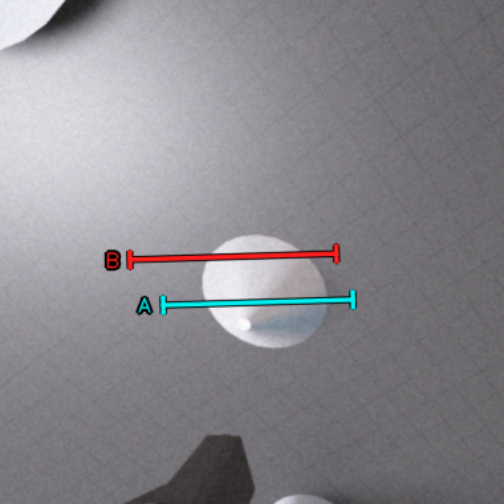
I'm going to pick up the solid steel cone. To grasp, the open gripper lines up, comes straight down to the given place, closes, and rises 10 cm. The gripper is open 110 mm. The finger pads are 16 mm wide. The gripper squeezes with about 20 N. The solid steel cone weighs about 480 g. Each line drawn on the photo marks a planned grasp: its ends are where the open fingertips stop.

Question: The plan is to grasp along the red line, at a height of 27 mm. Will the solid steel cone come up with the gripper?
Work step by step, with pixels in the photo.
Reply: Open fingertips: (129, 259) and (336, 253)
Way in: clear.
Between the pads: nothing. They close 13 mm to the side of it.
Answer: No.
